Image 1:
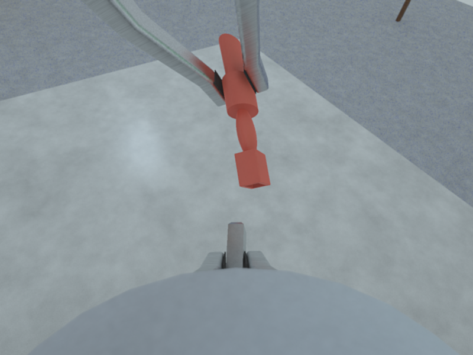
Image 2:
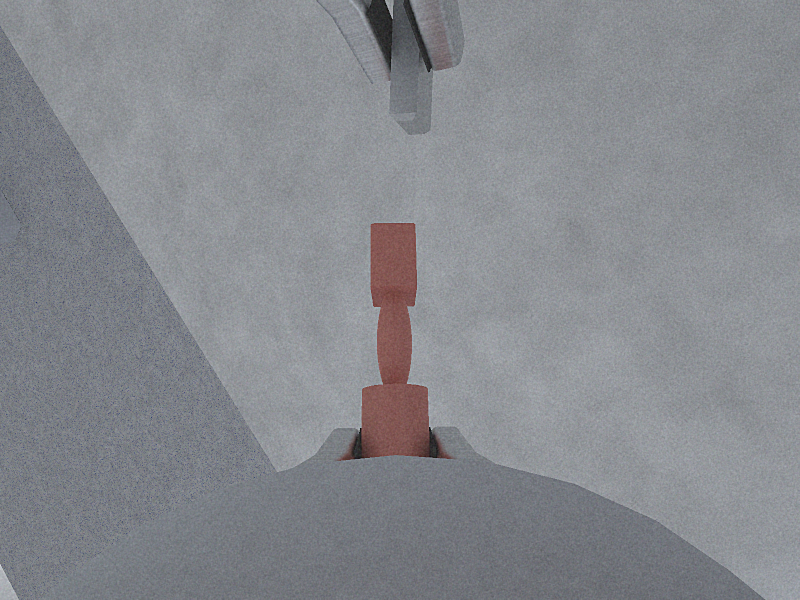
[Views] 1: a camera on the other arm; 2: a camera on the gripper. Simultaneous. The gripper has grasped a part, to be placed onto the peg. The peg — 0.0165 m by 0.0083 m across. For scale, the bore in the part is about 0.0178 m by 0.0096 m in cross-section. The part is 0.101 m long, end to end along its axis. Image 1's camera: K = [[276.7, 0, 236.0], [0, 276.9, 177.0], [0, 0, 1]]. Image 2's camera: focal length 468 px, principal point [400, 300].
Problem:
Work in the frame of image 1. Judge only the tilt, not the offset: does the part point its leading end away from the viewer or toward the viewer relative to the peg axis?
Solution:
Away
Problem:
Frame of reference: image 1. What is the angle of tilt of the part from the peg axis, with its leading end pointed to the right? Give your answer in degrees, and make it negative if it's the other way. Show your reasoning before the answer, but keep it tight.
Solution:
Leading end at [255, 185]
50 mm back along its center line: [243, 114]
If it were straight, that would be at [255, 124]
The difference has a component of 12.8 px to the left
At about 1.41 px/mm, that's 12.8 / 1.41 = 9.1 mm
Its rear end leans asin(9.1 / 50) = 10° that way, so its leading end points to the right
Answer: +10
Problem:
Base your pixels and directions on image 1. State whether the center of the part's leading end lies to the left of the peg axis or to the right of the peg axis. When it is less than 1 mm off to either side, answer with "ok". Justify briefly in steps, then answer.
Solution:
Leading end at [255, 185], peg at [237, 226]
Gap along the axis ≈ 31.9 mm
Pushed straight on, it lands at [255, 233]
Its miss has a component of 18.0 px to the right
Scale that way ≈ 1.74 px/mm
Offset = 18.0 / 1.74 = 10.3 mm
Answer: Right
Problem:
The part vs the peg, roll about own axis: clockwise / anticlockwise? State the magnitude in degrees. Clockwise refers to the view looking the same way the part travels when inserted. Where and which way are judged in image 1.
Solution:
Clockwise, 18°
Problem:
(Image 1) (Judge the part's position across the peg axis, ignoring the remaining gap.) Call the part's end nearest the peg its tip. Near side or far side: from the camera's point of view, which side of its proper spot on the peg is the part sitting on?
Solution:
Far side
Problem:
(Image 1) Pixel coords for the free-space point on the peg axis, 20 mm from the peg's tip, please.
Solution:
[238, 193]
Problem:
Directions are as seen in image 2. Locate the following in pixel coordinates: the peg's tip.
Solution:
[410, 128]
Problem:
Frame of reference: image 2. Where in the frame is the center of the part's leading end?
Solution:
[393, 237]
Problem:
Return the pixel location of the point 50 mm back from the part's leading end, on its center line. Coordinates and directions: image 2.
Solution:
[394, 385]
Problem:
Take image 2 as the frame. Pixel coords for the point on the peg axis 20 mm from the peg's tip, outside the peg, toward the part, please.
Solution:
[407, 194]
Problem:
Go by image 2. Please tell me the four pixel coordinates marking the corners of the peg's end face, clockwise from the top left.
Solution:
[395, 121], [412, 120], [424, 134], [408, 134]
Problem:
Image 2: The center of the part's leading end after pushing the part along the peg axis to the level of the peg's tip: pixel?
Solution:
[396, 142]
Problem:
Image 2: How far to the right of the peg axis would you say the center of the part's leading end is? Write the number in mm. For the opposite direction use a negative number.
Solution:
-4.2
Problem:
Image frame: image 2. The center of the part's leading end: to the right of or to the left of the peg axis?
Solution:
Left
